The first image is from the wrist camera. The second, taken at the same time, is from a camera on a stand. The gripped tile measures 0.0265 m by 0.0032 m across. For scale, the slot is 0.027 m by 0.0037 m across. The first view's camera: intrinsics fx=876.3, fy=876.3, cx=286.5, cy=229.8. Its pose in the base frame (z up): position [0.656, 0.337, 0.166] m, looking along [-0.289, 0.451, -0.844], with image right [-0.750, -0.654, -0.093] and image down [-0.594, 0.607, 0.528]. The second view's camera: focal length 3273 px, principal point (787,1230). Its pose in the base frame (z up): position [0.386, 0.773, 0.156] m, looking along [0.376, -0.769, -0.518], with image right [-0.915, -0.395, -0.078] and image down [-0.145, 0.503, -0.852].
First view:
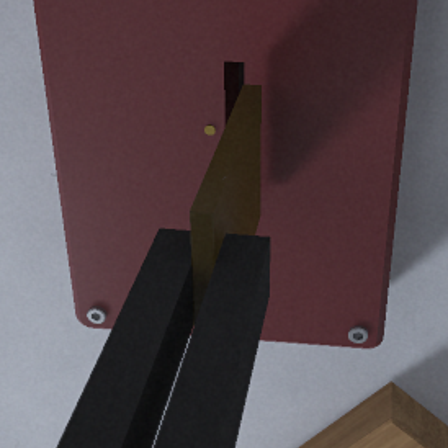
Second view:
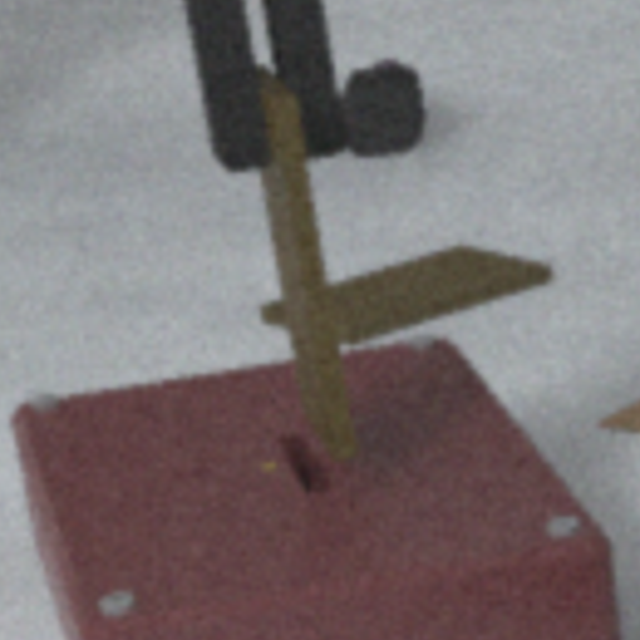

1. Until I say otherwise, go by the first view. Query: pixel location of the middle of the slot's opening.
(235,130)
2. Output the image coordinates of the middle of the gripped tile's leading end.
(252,152)
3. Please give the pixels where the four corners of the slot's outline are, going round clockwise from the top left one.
(223,61), (244,62), (245,194), (226,193)
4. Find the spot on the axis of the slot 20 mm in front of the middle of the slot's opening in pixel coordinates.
(217,183)
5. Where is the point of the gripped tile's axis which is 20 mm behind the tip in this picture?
(234,205)
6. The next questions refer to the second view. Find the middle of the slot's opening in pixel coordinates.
(304,462)
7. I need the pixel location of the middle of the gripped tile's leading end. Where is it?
(330,435)
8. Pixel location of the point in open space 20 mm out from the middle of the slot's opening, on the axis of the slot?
(280,315)
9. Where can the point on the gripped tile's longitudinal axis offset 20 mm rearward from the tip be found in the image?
(303,285)
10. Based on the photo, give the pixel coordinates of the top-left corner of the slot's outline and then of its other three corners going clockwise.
(275,437), (301,433), (334,489), (307,494)
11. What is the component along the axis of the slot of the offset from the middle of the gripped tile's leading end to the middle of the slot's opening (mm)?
3.9
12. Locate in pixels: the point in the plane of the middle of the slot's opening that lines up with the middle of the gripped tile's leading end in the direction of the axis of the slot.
(334,463)
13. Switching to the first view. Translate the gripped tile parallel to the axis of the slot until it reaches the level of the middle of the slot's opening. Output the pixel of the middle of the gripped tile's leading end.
(255,143)
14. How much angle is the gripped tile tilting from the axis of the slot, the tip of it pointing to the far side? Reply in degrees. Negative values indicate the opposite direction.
1
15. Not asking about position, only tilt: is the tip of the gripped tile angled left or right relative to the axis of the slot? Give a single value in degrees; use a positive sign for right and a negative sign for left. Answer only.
1
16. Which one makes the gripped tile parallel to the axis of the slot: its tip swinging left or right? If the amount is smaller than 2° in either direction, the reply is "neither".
neither
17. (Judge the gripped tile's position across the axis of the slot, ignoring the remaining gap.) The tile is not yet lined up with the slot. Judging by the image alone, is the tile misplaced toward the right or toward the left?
Toward the right
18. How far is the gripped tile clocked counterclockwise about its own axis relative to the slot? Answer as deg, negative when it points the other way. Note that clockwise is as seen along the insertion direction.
0
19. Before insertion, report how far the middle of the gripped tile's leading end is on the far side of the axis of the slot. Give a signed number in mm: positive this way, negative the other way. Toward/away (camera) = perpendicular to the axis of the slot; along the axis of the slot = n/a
1.2
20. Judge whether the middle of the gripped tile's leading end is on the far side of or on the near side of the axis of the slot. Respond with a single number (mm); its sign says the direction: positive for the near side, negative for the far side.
-1.2
